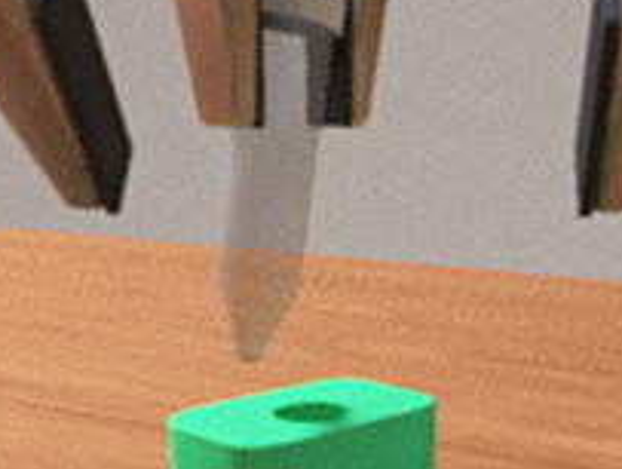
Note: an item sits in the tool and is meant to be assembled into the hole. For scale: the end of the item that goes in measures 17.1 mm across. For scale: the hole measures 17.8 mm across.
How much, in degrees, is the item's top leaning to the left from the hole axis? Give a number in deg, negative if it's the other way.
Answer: -9

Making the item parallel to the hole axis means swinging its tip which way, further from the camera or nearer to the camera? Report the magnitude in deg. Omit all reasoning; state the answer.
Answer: 7 degrees further

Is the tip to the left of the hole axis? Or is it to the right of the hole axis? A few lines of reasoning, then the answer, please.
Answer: Tip at [247, 359], hole at [313, 412]
Gap along the axis ≈ 11.9 mm
Pushed straight in, it lands at [249, 415]
Its miss has a component of 64.4 px to the left
Scale that way ≈ 4.8 px/mm
Offset = 64.4 / 4.8 = 13.4 mm
Final answer: Left

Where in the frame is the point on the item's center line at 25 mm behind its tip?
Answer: [262, 238]

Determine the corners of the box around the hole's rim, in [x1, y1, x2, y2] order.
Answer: [271, 401, 355, 423]

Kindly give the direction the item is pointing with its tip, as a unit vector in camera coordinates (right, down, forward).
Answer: [-0.15, 0.98, 0.15]

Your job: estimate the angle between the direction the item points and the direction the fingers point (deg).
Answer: 11

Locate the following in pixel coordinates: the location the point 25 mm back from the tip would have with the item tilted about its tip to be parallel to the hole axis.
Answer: [243, 237]

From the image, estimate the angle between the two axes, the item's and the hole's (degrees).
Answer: 11
